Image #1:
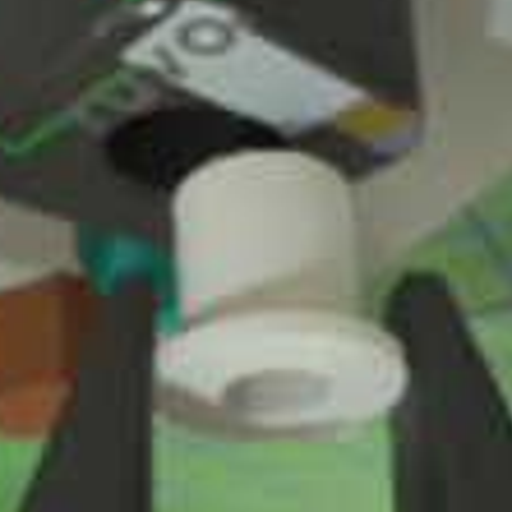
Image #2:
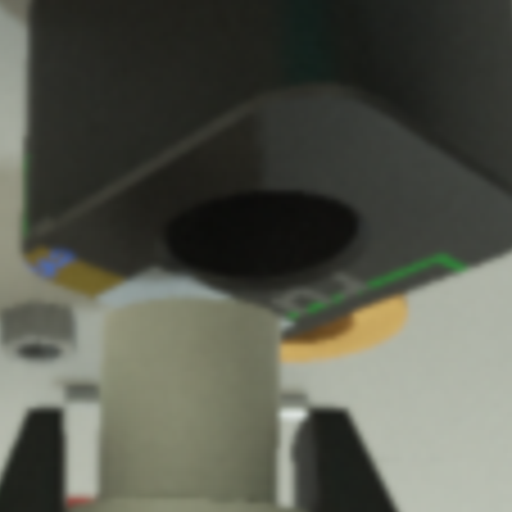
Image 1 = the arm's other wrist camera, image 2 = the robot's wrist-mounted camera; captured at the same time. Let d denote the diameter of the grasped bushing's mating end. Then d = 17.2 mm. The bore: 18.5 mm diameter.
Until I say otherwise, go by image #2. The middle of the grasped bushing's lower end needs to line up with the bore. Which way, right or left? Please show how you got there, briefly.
Leading end at [190, 324], bore at [260, 246]
Gap along the axis ≈ 6.8 mm
Pushed straight in, it lands at [189, 260]
Its miss has a component of 71.8 px left
Scale that way ≈ 10.33 px/mm
Offset = 71.8 / 10.33 = 7.0 mm
Final answer: Right
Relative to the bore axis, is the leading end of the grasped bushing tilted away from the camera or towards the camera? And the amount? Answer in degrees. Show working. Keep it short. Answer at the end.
If it were straight, the grasped bushing would be seen about 66° from end-on
It's seen about 74° from end-on
Its tail end leans 74 - 66 = 8° away from the camera, so its leading end points towards the camera
Final answer: 8° towards
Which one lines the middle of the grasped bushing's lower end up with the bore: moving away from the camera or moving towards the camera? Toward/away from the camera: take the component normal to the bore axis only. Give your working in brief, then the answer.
Image #2: leading end at [190, 324], bore at [260, 246]
Image #1: leading end at [260, 204], bore at [193, 159]
Let g be the gap along the axis, d the offset away from image #2's camera, and s the offset to the right in image #2
s ≈ -6.9 mm
In image #2 it looks 6.9 mm out along the axis: 0.89 g + 0.46 d + 0.02 s = 6.9
In image #1 it looks 4.5 mm out along the axis: 0.87 g - 0.49 d + 0.06 s = 4.5
Solving: g = 6.8 mm, d = 2.1 mm
Final answer: Towards
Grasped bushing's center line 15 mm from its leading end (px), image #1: [272, 339]
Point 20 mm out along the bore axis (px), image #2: [269, 445]
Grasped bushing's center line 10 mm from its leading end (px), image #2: [188, 425]
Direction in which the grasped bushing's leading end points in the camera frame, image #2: [0.03, -0.99, 0.15]
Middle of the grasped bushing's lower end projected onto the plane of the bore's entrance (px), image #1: [258, 144]
